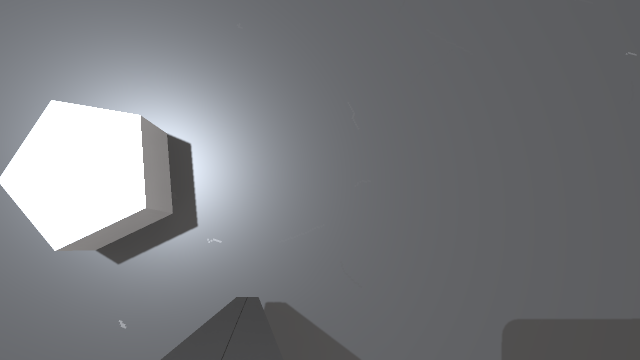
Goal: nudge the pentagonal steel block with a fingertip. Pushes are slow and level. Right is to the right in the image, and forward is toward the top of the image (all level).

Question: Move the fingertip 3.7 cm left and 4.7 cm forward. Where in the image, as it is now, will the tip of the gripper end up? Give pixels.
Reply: [134, 149]

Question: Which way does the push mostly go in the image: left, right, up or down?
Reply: up

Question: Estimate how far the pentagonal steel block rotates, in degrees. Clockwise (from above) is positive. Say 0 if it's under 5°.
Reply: -28
